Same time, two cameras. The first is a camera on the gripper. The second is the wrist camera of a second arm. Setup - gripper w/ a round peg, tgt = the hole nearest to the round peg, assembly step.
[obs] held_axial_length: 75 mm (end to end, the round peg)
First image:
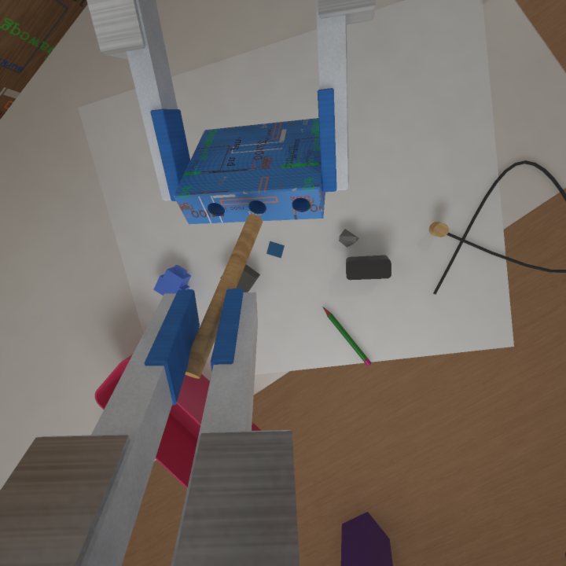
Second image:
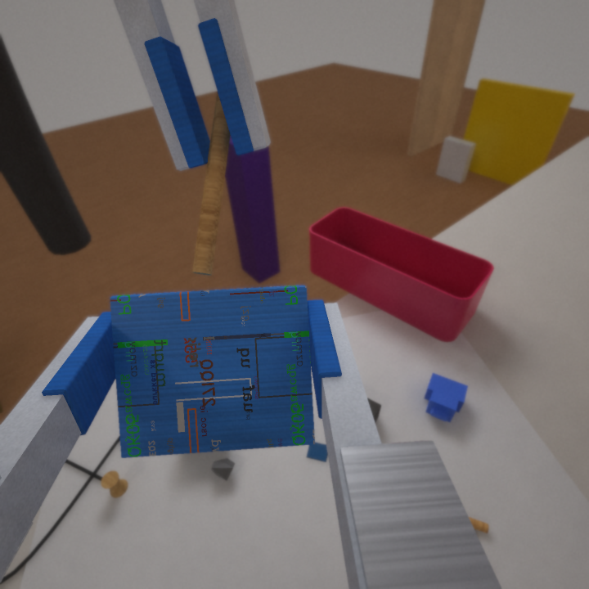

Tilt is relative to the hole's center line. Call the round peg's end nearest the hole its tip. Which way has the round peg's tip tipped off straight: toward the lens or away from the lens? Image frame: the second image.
Toward the lens, by 3°.
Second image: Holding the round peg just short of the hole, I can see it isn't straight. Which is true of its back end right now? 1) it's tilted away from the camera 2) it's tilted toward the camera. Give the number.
1
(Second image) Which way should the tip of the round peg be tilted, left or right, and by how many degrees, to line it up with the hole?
Right, 11 degrees
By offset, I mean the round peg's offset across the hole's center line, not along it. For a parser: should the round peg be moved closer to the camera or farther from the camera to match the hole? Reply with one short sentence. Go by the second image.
It should be moved closer to the camera.
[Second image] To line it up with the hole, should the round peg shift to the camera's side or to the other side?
the camera's side
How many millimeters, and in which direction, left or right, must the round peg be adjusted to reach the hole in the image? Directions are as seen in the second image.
1 mm, left
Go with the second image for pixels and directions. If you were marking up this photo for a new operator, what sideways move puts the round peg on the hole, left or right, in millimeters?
Left, 1 mm
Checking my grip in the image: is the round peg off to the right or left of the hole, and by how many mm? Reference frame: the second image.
Right, 1 mm
